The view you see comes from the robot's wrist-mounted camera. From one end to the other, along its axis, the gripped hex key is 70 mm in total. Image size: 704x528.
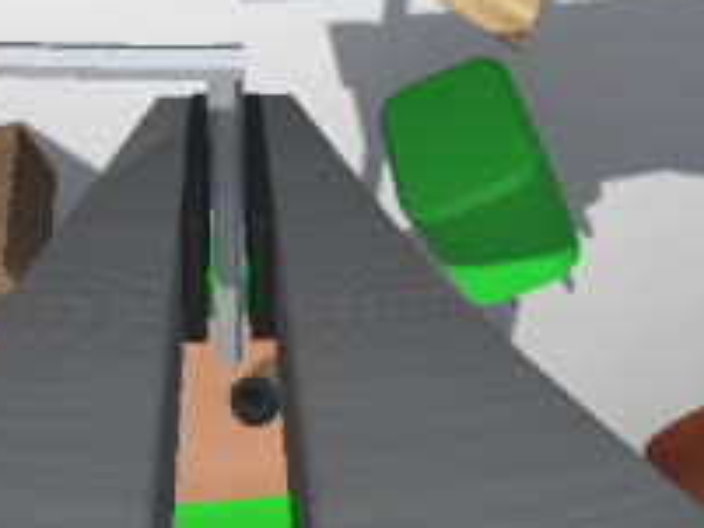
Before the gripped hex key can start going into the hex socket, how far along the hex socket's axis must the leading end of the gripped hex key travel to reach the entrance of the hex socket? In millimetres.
10 mm
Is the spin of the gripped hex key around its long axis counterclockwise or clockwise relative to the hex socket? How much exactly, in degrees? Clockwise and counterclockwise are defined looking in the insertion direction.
Unclear from this view: somewhere between 19.0 degrees clockwise and 20.0 degrees counterclockwise. I'd look again from closer, or from another side.
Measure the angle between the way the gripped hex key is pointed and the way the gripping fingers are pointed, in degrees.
62.3 degrees
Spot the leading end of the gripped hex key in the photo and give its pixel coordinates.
x=229, y=358
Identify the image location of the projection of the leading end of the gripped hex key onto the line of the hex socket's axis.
x=246, y=370
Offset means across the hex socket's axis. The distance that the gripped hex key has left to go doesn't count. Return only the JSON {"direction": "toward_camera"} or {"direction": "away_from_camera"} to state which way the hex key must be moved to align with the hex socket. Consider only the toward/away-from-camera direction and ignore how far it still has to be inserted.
{"direction": "toward_camera"}
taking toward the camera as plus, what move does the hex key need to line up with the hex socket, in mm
+3 mm
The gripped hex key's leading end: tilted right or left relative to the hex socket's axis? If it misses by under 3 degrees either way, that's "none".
Left
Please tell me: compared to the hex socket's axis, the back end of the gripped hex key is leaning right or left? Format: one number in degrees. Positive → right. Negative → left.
+6.1
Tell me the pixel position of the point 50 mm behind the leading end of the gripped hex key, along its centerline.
x=226, y=166
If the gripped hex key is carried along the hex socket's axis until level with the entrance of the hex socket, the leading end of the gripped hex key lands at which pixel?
x=236, y=383
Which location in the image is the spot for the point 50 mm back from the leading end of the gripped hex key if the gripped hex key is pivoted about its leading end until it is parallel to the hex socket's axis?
x=178, y=168
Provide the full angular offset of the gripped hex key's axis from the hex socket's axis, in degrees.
6.2 degrees
